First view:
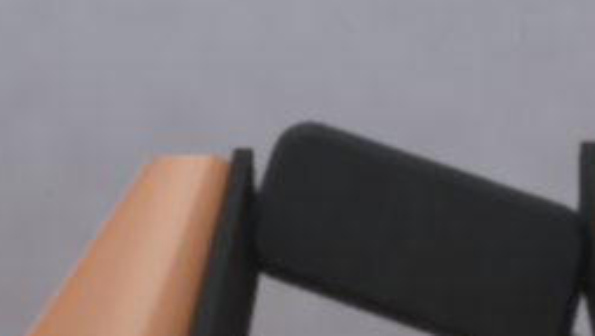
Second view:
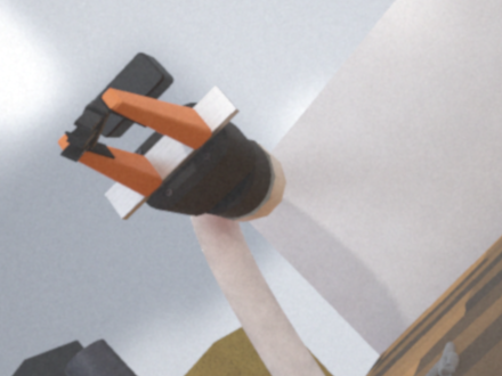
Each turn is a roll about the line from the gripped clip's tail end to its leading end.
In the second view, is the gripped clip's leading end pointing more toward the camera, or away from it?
toward
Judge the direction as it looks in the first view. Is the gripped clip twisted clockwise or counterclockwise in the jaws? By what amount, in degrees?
clockwise, 19°
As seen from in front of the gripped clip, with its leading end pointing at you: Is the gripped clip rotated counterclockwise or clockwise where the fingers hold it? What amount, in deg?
counterclockwise, 19°
